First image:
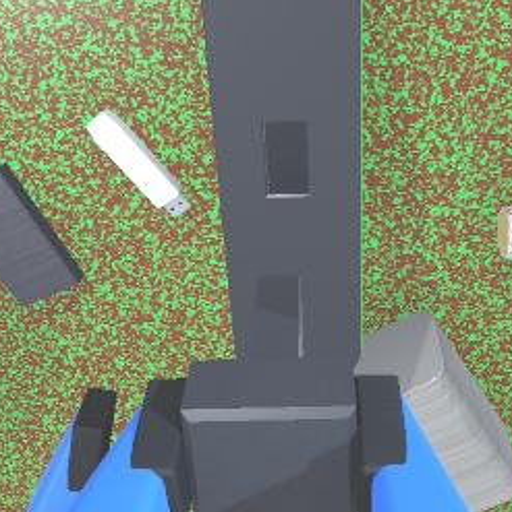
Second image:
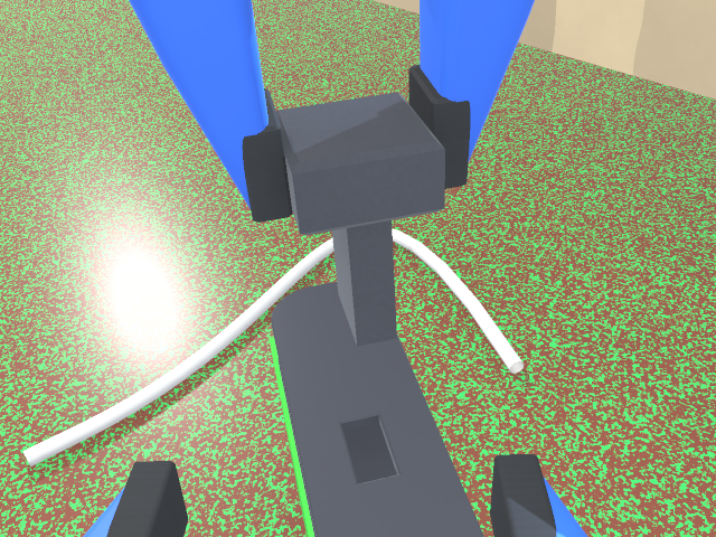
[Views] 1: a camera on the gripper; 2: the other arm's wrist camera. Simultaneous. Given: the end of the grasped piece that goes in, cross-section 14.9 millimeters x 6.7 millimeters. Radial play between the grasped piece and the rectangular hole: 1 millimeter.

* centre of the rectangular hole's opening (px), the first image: (286, 159)
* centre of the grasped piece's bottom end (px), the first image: (281, 314)
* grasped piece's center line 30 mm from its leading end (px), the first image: (274, 449)
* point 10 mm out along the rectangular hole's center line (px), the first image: (284, 180)
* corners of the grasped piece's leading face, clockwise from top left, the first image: (258, 276), (299, 275), (303, 350), (263, 351)
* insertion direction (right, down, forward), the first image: [0.02, -0.44, 0.90]
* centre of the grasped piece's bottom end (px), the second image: (366, 315)
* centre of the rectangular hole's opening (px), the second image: (368, 446)
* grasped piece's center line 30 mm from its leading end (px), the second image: (354, 155)
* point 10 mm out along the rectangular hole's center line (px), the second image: (366, 415)
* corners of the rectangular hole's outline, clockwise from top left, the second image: (340, 422), (378, 413), (399, 472), (358, 482)
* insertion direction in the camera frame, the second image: [0.07, 0.80, 0.59]
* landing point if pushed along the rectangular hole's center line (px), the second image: (378, 476)
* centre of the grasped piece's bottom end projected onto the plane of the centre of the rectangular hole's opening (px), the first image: (288, 194)

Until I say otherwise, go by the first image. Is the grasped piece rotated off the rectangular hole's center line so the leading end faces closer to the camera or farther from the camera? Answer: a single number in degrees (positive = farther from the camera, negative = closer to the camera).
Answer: 1

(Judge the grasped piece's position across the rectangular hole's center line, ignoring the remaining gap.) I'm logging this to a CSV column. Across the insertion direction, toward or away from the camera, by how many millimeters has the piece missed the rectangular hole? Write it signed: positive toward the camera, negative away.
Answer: -8.1

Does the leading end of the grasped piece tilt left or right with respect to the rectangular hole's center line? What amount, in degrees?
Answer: 0 deg

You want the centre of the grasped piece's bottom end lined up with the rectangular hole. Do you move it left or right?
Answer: left

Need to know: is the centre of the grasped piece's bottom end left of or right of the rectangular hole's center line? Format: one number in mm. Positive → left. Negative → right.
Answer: -1.0

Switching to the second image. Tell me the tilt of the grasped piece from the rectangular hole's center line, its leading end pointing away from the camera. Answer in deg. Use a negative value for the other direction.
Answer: -1
